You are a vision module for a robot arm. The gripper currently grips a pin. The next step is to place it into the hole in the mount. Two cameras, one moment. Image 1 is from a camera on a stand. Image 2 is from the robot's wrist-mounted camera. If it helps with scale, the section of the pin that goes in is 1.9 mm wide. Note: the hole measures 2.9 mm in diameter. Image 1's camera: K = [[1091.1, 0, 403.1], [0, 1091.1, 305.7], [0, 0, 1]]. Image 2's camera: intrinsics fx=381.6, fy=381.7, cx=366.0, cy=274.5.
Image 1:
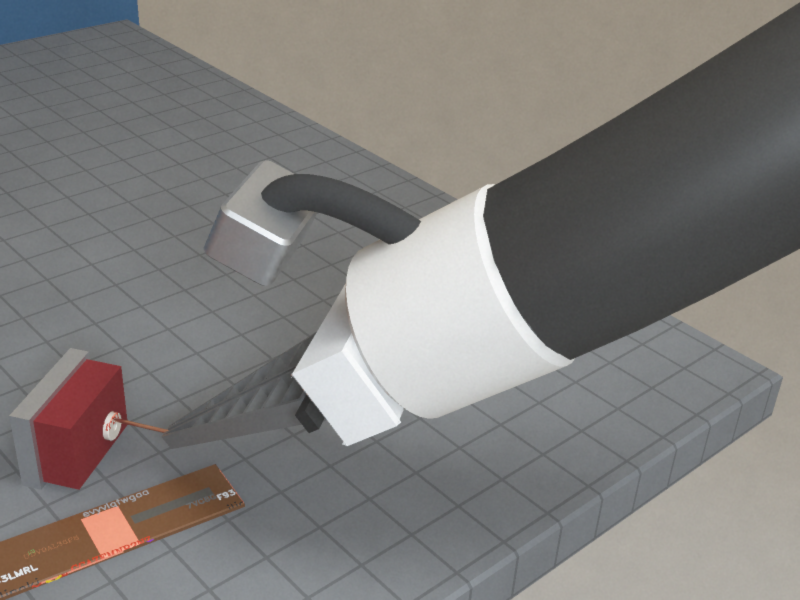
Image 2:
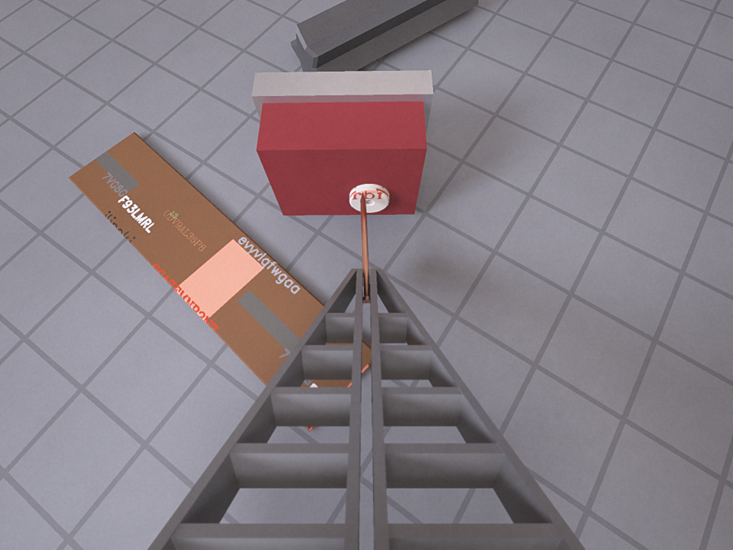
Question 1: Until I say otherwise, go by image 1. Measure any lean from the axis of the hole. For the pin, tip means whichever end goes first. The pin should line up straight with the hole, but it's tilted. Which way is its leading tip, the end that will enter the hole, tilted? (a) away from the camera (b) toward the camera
b
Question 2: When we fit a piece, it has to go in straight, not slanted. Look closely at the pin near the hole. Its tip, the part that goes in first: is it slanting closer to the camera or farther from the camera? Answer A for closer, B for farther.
A
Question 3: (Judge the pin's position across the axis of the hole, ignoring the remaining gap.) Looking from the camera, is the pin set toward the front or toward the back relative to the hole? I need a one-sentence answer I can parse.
It is set toward the front.
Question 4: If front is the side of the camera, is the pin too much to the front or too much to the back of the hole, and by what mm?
Too much to the front, 6 mm.
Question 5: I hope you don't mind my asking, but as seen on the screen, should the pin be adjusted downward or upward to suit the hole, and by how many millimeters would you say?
Downward, 3 mm
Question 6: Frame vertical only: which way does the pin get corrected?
Toward the bottom
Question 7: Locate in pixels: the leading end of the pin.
(112, 418)
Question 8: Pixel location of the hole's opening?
(115, 426)
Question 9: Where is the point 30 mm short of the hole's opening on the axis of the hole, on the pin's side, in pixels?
(176, 439)
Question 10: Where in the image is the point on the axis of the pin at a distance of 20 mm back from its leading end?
(154, 428)
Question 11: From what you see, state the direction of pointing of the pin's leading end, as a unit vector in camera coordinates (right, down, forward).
[-0.97, -0.21, 0.11]
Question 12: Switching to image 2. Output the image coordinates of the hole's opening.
(369, 202)
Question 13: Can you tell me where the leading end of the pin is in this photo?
(362, 192)
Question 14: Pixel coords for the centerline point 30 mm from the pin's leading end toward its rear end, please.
(366, 284)
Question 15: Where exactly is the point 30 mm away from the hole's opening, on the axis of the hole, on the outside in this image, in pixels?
(369, 289)
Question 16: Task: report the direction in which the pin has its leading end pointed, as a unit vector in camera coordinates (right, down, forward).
[-0.04, -0.95, 0.32]
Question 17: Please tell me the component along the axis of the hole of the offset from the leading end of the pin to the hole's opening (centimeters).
0.0 cm
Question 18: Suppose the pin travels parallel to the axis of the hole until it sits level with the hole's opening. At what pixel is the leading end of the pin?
(362, 191)
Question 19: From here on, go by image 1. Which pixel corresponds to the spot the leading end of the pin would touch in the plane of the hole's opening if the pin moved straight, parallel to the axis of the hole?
(111, 418)
